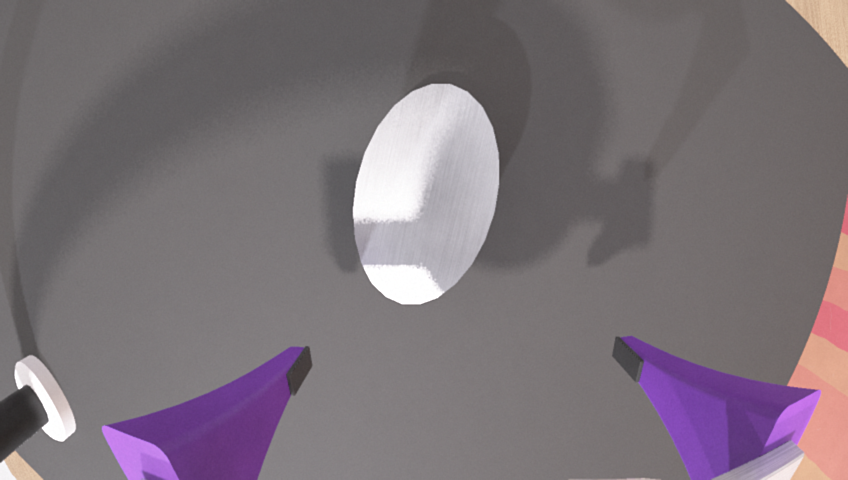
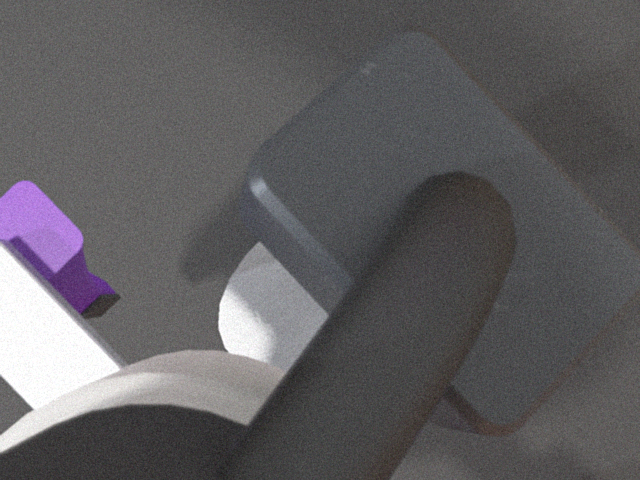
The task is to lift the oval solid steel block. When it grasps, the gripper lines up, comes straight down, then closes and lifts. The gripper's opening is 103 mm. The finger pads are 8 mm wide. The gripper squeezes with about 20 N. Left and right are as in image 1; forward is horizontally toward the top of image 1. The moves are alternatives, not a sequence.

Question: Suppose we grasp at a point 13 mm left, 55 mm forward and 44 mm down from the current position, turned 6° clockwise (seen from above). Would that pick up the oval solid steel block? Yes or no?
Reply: Yes

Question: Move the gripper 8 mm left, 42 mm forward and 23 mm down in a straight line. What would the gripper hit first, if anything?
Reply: Nothing

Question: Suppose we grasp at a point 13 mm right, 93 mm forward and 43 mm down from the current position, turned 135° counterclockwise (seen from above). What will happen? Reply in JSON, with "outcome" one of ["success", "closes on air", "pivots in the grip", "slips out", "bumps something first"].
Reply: {"outcome": "closes on air"}

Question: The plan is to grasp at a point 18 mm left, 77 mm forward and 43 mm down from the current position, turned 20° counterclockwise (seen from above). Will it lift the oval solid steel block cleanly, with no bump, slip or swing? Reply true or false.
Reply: false

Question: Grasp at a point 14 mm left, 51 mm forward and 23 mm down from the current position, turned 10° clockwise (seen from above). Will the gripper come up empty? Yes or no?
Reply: No

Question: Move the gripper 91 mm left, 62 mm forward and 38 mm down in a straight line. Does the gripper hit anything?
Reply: Yes.
